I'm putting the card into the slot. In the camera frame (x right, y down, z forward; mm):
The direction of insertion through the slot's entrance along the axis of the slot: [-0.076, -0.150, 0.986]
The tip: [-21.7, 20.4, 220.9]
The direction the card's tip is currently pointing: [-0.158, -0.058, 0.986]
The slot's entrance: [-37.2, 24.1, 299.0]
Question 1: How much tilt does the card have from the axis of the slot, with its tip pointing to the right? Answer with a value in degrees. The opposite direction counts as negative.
-4.8
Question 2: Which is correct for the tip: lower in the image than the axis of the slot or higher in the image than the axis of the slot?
higher
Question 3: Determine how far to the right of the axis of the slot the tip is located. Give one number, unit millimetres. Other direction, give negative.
9.6
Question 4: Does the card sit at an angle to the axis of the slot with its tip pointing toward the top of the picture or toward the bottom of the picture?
down
